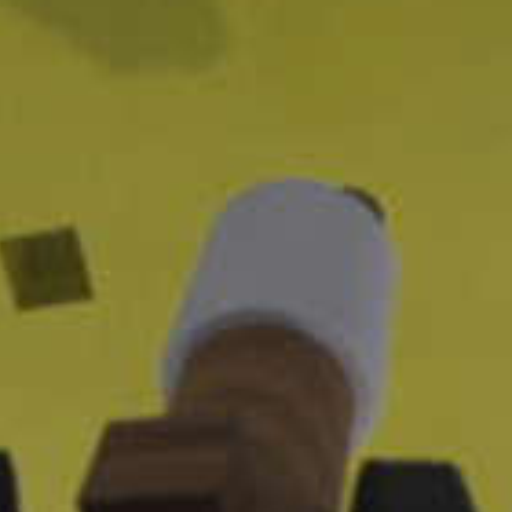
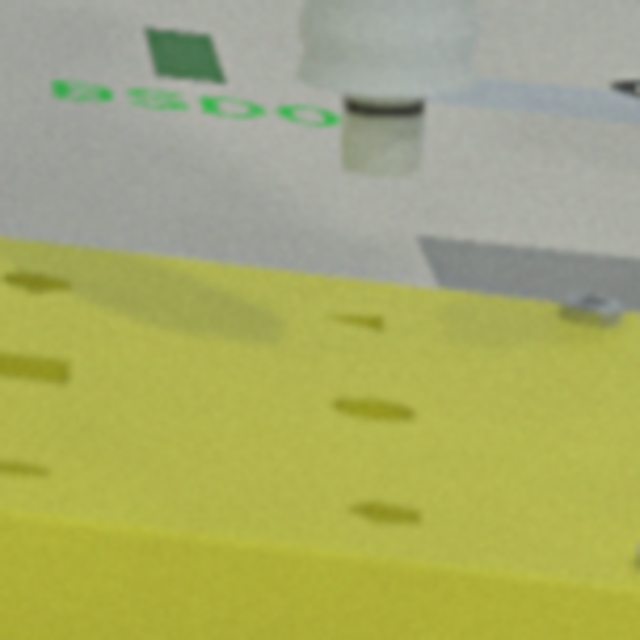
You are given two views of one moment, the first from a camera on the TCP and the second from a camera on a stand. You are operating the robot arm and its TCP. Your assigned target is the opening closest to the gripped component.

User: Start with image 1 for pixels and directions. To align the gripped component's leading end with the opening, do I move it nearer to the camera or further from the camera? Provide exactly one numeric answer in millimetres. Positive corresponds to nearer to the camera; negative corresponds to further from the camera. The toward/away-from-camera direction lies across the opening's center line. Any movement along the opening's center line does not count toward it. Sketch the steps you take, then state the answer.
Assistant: Image 1: tip at (308, 226), opening at (346, 222)
Image 2: tip at (380, 167), opening at (373, 409)
Let g be the gap along the axis, d the offset away from image 1's camera, and s the offset to the right in image 1
s ≈ -3.3 mm
In image 1 it looks 0.3 mm out along the axis: 0.39 g + 0.92 d + 0.03 s = 0.3
In image 2 it looks 19.8 mm out along the axis: 0.97 g - 0.25 d - 0.03 s = 19.8
Solving: g = 18.4 mm, d = -7.4 mm
Answer: -7.4

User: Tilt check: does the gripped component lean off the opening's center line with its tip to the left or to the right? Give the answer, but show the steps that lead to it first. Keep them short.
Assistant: Tip at (308, 226)
30 mm back along its center line: (259, 427)
If it were straight, that would be at (299, 416)
The difference has a component of 41.0 px to the left
At about 15.78 px/mm, that's 41.0 / 15.78 = 2.6 mm
Its back end leans asin(2.6 / 30) = 5° that way, so its tip points to the right
Answer: right

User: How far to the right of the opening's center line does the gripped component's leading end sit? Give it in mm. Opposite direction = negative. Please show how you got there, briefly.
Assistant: Tip at (308, 226), opening at (346, 222)
Gap along the axis ≈ 18.4 mm
Pushed straight in, it lands at (311, 147)
Its miss has a component of 35.5 px to the left
Scale that way ≈ 10.72 px/mm
Offset = 35.5 / 10.72 = 3.3 mm
Answer: -3.3

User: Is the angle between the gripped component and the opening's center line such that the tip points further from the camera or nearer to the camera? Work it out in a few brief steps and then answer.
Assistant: If it were straight, the gripped component would be seen about 23° from end-on
It's seen about 26° from end-on
Its back end leans 26 - 23 = 3° further from the camera, so its tip points nearer to the camera
Answer: nearer

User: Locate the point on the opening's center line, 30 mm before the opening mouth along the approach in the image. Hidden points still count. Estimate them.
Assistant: (348, 377)

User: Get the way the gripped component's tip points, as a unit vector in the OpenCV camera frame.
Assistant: [0.22, -0.62, 0.75]

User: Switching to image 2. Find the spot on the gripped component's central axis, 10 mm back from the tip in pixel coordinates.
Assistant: (388, 47)

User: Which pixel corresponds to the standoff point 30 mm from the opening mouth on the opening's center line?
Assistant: (429, 48)

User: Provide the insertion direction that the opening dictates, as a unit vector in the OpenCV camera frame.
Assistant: [-0.10, 0.91, 0.40]

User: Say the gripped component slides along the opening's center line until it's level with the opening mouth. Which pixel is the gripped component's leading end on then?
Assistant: (348, 382)

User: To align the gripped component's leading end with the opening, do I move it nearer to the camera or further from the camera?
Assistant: nearer
